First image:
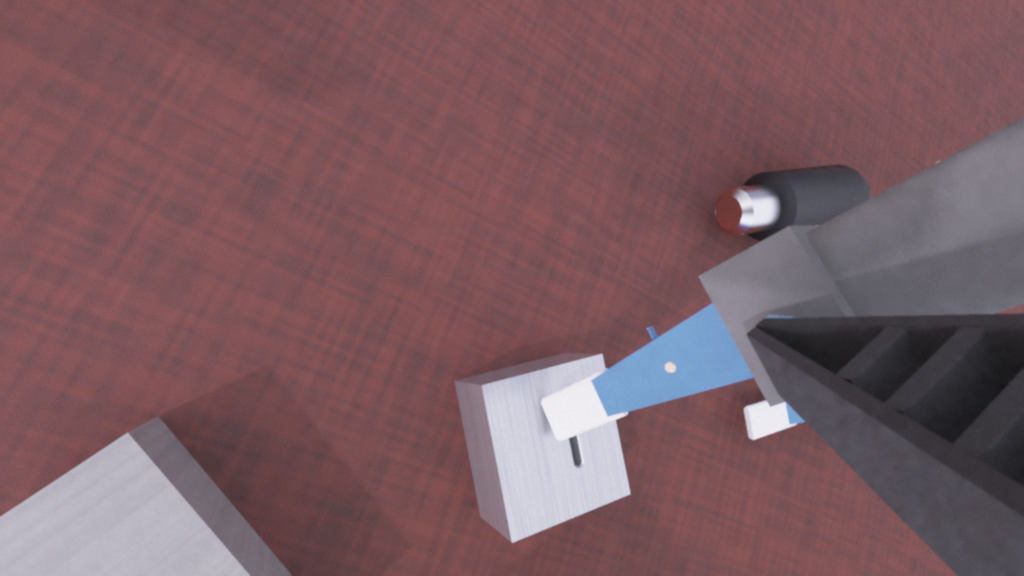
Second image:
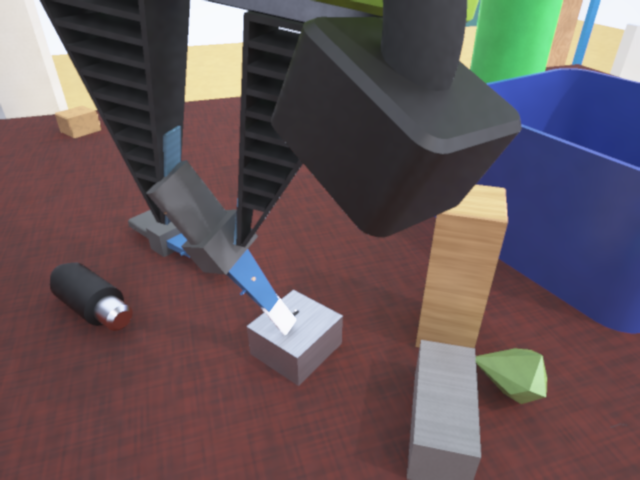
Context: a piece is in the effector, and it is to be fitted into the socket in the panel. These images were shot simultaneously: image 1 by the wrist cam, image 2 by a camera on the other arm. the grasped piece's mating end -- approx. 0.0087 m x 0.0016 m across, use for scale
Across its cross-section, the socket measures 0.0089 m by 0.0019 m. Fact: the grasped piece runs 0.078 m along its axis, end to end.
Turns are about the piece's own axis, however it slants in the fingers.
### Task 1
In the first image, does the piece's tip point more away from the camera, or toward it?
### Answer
Away
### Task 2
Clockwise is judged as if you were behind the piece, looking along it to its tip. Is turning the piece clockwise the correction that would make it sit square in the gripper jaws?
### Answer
No
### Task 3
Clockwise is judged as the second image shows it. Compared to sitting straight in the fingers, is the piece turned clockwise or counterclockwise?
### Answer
Clockwise
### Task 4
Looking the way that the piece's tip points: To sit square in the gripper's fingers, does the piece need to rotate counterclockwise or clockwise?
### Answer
Counterclockwise
